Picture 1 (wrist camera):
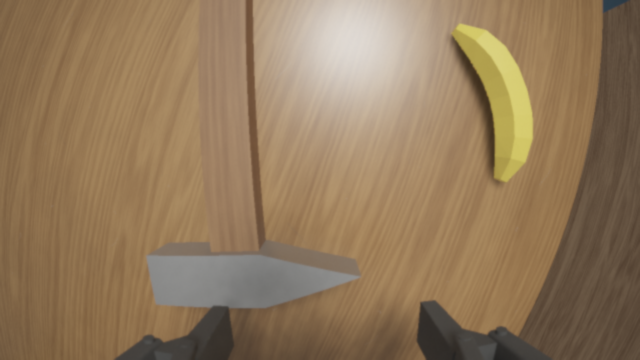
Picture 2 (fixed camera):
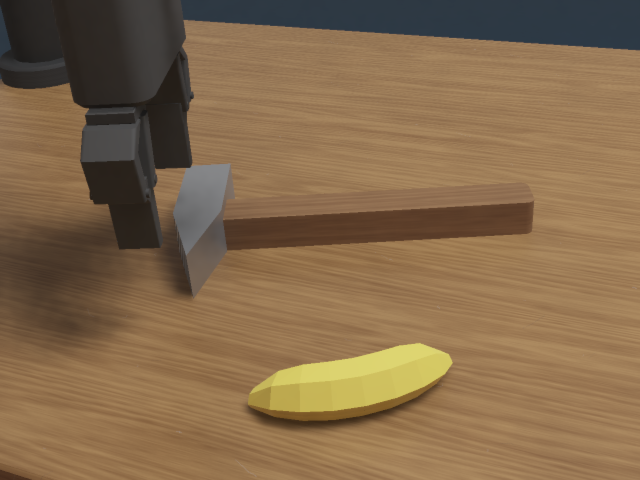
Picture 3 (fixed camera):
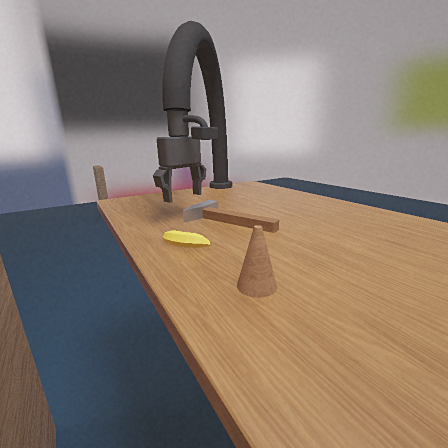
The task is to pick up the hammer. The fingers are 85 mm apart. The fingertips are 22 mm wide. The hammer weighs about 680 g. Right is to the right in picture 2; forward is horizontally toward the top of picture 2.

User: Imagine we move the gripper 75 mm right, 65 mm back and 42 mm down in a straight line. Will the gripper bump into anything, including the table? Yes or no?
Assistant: Yes
